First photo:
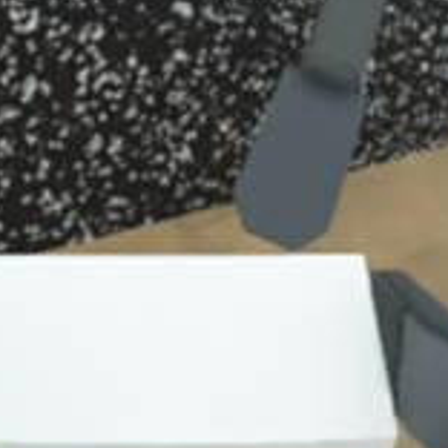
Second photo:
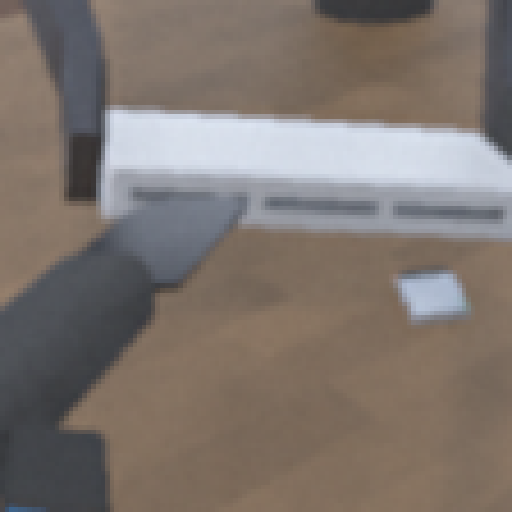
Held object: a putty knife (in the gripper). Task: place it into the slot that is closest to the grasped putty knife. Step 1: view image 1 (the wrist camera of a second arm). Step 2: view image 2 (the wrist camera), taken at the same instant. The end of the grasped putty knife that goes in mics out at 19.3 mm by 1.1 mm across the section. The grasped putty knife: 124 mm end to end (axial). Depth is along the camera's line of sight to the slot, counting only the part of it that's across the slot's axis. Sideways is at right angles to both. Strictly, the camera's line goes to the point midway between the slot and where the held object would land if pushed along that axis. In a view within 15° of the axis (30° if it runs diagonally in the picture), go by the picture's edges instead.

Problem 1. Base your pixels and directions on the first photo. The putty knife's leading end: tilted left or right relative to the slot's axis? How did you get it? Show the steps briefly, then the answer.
Leading end at [269, 240]
50 mm back along its center line: [328, 79]
If it were straight, that would be at [247, 72]
The difference has a component of 79.3 px right
At about 4.57 px/mm, that's 79.3 / 4.57 = 17.4 mm
Its rear end leans asin(17.4 / 50) = 20° that way, so its leading end points left
So: left
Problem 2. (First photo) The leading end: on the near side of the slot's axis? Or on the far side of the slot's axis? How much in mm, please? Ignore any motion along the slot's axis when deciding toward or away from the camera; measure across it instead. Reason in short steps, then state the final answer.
The first photo: leading end at [269, 240], slot at [276, 273]
The second photo: leading end at [200, 197], slot at [190, 199]
Let g be the gap along the axis, d the offset away from the first photo's camera, and s the offset to the right in the first photo
s ≈ -0.4 mm
In the first photo it looks 6.0 mm out along the axis: 0.76 g - 0.65 d = 6.0
In the second photo it looks 0.3 mm out along the axis: 0.31 g + 0.79 d - 0.52 s = 0.3
Solving: g = 6.0 mm, d = -2.2 mm
So: near side, 2.2 mm
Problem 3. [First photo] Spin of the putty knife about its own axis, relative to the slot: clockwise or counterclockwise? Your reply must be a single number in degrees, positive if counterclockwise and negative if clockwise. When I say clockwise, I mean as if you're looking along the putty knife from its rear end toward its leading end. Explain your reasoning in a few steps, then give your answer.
Across its leading end, its midline runs from [243, 229] to [295, 251]
Matched to the slot, that would run from [242, 233] to [296, 247]
So it's rolled about 12° counterclockwise
So: 12
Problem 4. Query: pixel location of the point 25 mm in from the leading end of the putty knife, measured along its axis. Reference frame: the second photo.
[158, 239]
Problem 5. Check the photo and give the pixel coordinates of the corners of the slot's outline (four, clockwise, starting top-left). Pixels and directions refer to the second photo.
[130, 188], [251, 195], [250, 209], [128, 202]
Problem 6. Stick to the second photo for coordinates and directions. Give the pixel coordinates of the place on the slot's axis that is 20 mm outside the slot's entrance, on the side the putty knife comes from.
[203, 237]
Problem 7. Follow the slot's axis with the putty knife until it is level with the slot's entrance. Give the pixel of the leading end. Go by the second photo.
[196, 187]
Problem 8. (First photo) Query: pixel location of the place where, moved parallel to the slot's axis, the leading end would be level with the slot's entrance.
[272, 265]
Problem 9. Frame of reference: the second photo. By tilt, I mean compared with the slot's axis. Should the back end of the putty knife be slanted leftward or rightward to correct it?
It should be slanted rightward.
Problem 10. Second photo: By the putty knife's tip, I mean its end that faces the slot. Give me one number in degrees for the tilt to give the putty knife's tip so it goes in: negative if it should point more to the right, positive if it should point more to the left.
+18°
